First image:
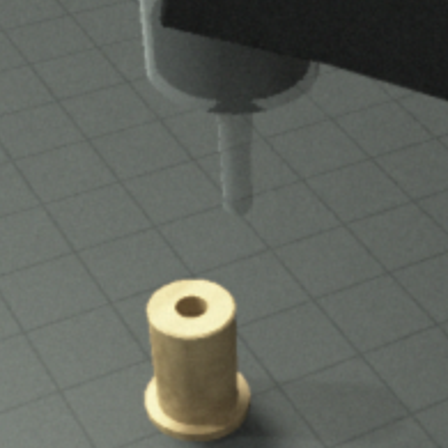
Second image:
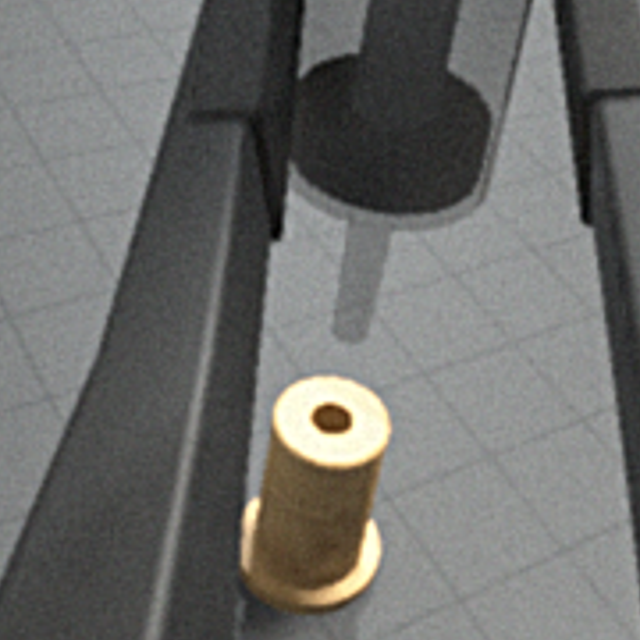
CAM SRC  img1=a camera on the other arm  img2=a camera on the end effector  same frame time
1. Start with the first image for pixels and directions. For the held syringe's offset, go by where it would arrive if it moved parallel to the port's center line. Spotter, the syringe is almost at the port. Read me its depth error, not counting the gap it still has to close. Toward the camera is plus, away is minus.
+2 mm
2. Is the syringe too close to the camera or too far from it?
Too close
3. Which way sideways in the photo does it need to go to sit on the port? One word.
left
